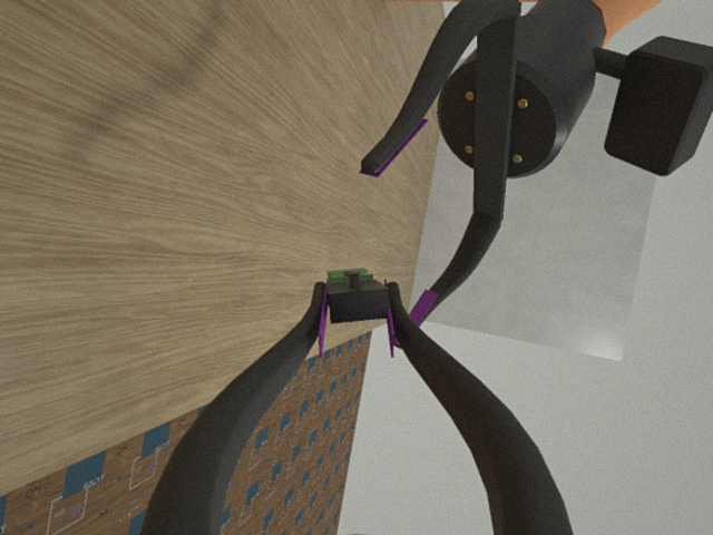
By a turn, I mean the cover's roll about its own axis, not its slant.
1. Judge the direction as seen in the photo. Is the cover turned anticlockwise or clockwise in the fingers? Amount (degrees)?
anticlockwise, 5°

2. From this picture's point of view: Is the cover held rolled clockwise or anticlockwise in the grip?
anticlockwise
